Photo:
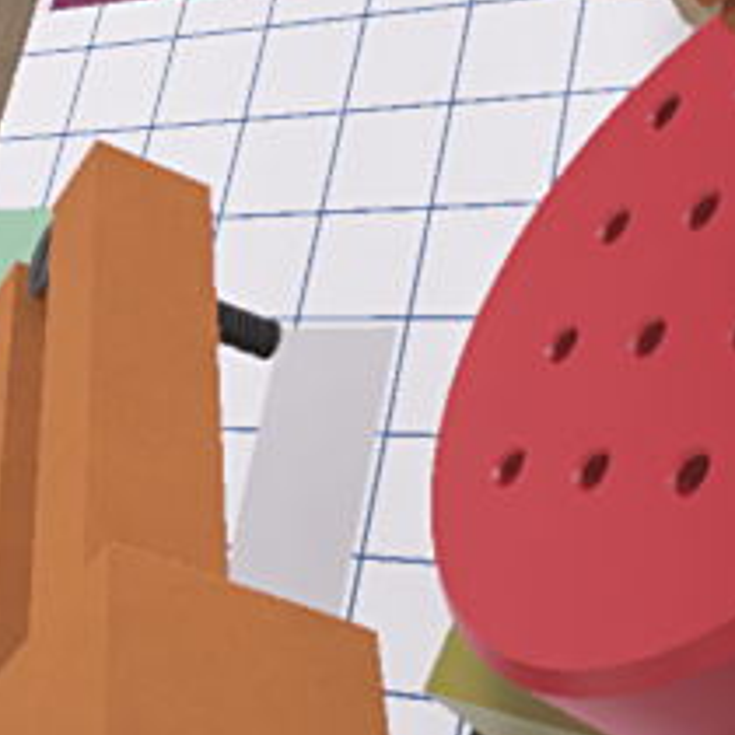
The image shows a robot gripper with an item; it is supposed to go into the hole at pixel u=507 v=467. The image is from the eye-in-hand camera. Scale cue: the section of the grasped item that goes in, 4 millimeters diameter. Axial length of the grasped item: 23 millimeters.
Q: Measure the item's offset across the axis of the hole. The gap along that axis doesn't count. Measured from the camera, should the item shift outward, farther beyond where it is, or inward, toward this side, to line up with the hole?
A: Outward

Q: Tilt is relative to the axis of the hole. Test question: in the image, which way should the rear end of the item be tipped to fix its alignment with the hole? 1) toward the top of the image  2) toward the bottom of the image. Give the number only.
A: 1

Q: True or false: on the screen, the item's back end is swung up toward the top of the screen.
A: False

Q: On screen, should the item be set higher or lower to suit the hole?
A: higher

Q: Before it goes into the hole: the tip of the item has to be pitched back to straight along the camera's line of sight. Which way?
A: Toward the lens

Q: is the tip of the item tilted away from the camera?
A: yes
